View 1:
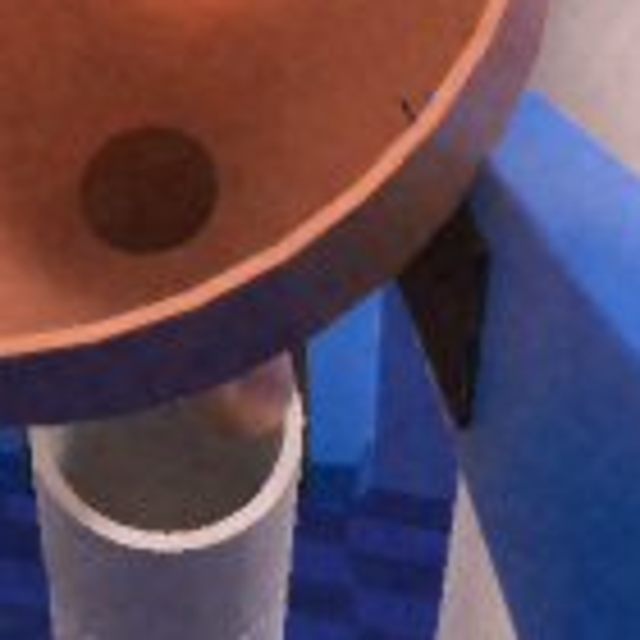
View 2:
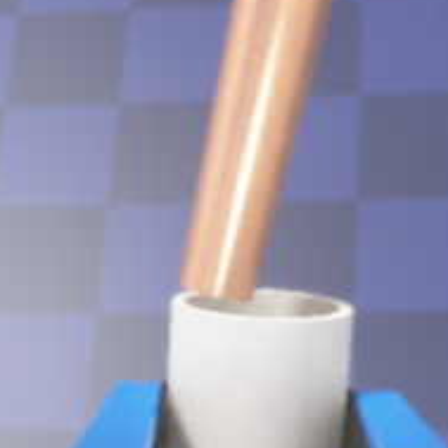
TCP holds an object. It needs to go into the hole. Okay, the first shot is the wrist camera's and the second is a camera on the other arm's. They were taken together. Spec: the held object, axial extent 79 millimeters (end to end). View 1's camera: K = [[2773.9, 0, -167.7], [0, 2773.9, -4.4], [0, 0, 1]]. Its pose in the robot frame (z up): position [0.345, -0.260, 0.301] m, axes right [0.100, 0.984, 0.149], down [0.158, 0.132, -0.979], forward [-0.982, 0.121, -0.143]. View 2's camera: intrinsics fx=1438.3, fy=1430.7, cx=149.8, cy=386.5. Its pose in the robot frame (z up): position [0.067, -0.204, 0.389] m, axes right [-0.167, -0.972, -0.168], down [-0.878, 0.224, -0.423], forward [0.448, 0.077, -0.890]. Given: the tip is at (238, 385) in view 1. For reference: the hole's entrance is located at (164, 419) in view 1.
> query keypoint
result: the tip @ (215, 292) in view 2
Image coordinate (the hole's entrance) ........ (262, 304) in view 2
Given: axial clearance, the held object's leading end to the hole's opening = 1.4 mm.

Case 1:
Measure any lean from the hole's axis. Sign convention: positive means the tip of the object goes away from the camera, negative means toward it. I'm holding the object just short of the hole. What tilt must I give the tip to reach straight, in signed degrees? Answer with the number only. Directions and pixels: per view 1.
-3

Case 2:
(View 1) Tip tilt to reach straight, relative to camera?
3° toward the camera.

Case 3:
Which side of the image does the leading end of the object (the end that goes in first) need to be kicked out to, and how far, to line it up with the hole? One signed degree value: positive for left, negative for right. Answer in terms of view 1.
10°

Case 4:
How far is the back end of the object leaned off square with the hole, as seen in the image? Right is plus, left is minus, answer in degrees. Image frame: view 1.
-10°

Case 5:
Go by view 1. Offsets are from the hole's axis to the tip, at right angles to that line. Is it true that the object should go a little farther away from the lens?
No

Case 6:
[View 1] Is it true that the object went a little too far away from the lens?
Yes
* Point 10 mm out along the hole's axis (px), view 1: (164, 366)
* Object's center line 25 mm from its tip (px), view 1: (180, 258)
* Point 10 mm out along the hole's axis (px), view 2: (267, 217)
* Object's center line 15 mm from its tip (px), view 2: (245, 162)
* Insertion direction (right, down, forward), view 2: [-0.04, 0.97, 0.23]
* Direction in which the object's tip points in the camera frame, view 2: [-0.22, 0.96, 0.18]
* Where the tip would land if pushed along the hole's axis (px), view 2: (214, 305)
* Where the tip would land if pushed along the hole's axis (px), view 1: (237, 392)

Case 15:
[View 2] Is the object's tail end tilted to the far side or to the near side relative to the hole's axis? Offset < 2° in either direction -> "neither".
Far side

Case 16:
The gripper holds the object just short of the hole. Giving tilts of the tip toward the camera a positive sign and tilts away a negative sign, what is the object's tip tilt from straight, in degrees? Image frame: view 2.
+3°
